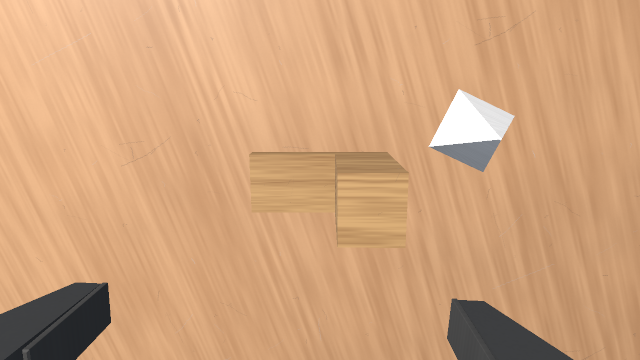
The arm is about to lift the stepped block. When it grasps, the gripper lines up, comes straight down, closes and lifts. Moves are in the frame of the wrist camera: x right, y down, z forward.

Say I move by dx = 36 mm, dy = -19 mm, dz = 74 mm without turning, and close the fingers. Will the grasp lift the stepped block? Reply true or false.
false

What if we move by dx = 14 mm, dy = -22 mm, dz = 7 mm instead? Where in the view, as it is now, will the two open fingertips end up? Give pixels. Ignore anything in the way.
[175, 215] and [490, 229]

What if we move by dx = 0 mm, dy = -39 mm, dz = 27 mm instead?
[155, 156] and [421, 168]

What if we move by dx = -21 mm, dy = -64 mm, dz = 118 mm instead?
[185, 121] and [341, 128]

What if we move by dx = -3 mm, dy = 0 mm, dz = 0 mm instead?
[100, 302] and [438, 318]

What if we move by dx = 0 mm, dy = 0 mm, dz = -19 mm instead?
[60, 331] and [479, 351]

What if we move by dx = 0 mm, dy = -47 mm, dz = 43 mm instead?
[173, 136] and [410, 146]
